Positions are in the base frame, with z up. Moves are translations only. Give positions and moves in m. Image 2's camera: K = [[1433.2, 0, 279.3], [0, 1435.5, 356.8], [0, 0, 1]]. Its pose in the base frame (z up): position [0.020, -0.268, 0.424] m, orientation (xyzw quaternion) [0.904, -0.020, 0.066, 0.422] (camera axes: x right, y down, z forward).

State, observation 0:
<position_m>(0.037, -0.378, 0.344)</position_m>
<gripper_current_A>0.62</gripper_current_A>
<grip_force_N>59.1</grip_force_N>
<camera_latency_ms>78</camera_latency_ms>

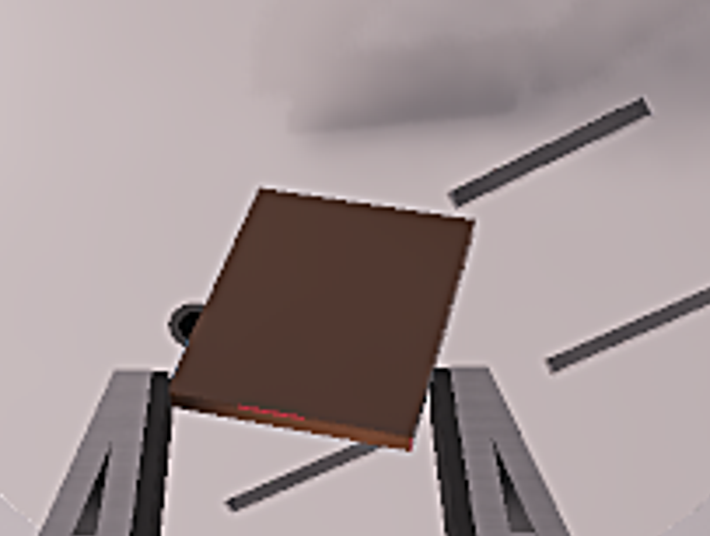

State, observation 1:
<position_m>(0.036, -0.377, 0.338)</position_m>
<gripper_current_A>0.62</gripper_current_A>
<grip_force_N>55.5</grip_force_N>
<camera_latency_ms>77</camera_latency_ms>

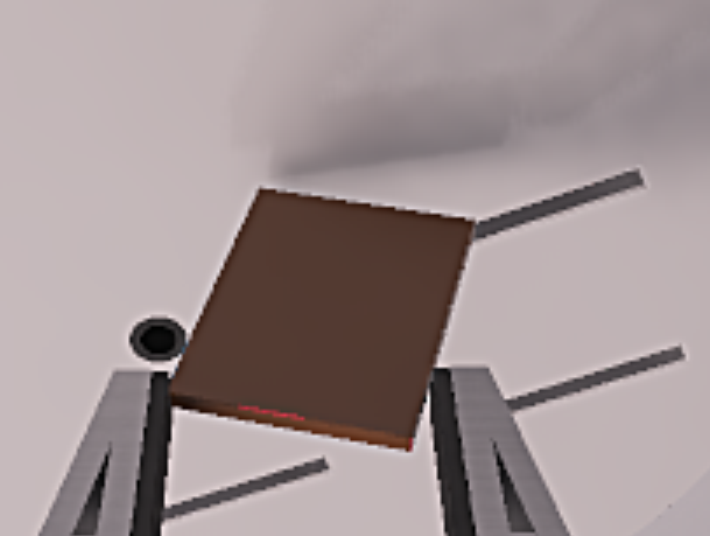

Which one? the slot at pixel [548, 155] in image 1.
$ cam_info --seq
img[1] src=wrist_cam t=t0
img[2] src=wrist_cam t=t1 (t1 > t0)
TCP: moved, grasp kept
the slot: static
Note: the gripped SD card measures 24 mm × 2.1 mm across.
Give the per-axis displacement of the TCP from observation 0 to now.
(-0.001, 0.001, -0.006)
